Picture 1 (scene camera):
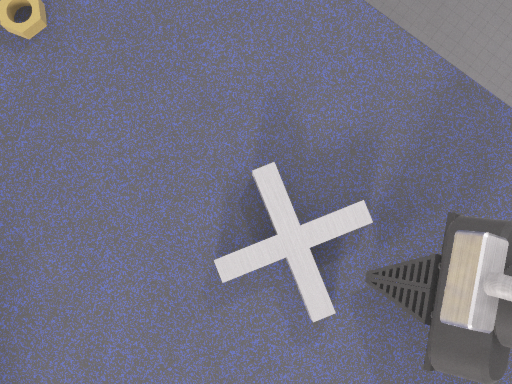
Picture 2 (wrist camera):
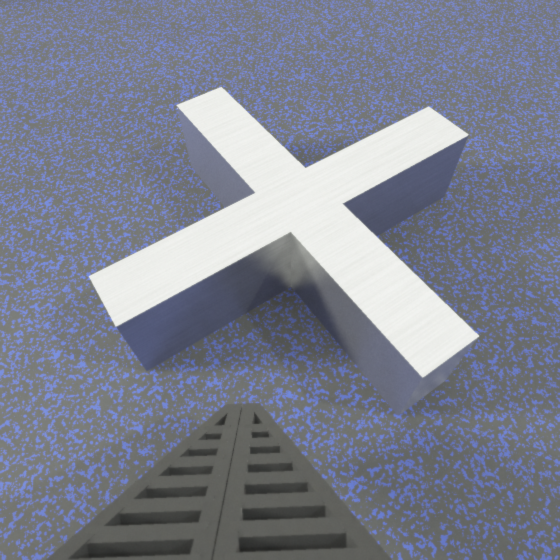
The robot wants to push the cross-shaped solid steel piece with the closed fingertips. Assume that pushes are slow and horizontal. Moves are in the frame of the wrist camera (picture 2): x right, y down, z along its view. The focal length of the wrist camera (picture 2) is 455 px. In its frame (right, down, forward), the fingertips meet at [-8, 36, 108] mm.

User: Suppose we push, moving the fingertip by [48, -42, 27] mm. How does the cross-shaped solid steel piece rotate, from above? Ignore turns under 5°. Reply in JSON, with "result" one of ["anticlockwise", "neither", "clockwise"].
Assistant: {"result": "anticlockwise"}

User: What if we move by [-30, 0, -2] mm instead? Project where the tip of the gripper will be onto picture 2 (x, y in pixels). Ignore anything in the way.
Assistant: [115, 433]

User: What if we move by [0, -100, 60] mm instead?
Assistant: [257, 108]

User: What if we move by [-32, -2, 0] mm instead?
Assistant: [111, 420]
